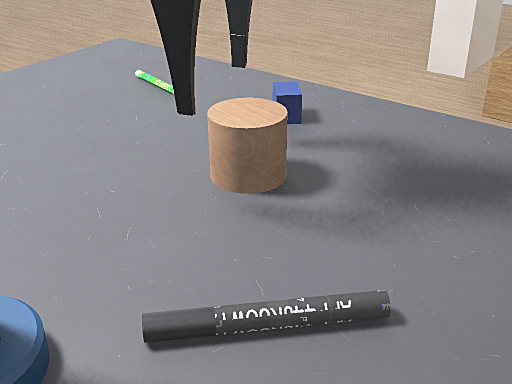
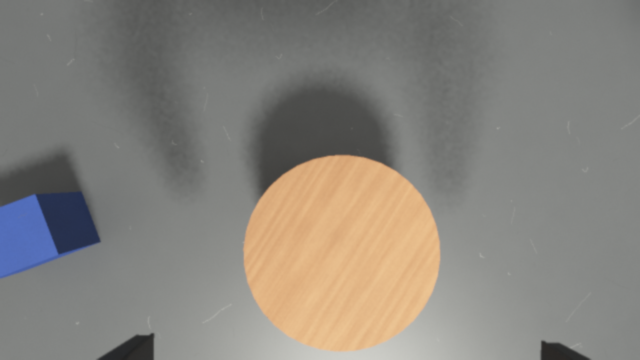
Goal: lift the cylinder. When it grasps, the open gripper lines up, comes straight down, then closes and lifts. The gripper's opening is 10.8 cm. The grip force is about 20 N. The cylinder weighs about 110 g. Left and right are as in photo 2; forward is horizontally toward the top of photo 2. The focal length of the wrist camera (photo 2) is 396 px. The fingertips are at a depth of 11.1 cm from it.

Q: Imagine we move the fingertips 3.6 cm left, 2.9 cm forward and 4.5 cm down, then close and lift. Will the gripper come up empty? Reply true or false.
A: true

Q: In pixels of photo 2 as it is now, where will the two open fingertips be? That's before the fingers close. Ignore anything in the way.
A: [109, 230] and [385, 236]

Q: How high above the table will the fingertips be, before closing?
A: 2.9 cm

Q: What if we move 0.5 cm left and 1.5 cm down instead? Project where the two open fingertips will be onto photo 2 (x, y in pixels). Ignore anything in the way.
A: [158, 333] and [497, 339]

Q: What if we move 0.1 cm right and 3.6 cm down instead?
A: [196, 311] and [487, 317]

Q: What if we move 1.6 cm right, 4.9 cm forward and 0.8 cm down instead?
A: [217, 179] and [577, 187]
